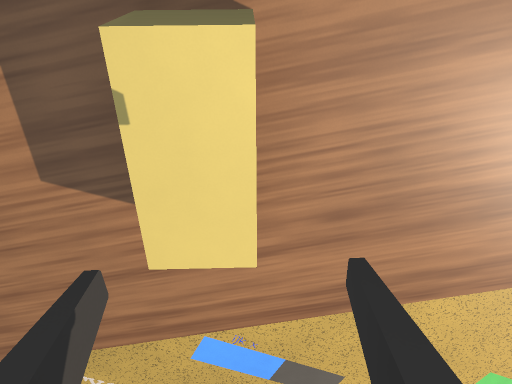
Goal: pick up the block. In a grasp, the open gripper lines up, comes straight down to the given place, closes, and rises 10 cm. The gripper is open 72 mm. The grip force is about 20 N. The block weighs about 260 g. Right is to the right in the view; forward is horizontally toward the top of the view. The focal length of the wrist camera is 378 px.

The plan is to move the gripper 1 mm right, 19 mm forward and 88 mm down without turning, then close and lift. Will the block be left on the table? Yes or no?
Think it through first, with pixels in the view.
Open fingertips: [158, 116] and [311, 109]
Their height above the table: 17 mm
Way in: a finger hits the block at [137, 155].
Answer: Yes

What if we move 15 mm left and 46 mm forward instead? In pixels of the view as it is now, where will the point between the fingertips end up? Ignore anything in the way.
[153, 132]

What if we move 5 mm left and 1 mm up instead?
[208, 278]

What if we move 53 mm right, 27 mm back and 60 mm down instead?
[345, 226]

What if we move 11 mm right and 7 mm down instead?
[262, 261]
